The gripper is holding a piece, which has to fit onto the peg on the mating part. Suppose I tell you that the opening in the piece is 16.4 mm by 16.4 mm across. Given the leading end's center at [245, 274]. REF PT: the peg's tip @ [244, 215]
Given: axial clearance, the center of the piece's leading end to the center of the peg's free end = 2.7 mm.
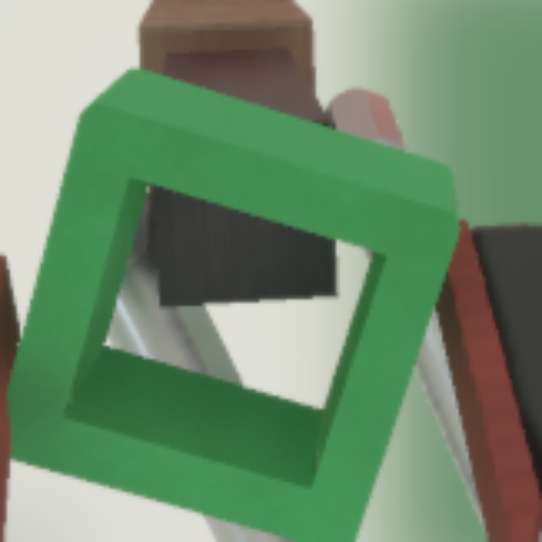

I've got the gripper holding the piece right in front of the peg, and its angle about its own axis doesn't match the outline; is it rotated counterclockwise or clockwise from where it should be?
It's rotated 19° clockwise from where it should be.
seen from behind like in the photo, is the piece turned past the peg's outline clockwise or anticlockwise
clockwise
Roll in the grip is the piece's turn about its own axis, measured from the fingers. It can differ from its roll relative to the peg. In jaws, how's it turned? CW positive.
+20°
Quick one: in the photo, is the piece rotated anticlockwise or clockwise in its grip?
It's rotated clockwise in its grip.
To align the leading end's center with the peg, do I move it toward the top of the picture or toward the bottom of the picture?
up
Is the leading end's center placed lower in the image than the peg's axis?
yes
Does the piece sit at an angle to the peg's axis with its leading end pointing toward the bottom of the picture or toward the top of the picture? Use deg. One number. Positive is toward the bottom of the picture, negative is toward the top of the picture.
-3
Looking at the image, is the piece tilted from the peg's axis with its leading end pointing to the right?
yes
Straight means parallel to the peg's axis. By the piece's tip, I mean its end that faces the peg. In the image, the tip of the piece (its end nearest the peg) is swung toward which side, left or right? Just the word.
right
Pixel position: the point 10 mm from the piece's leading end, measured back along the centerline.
[230, 317]
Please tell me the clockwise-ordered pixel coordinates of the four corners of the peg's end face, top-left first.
[147, 129], [330, 121], [338, 296], [159, 307]
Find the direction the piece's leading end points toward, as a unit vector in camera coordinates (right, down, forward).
[-0.01, -0.28, 0.96]
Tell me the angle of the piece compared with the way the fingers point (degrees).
26°
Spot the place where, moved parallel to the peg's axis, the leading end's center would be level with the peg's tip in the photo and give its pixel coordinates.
[244, 265]
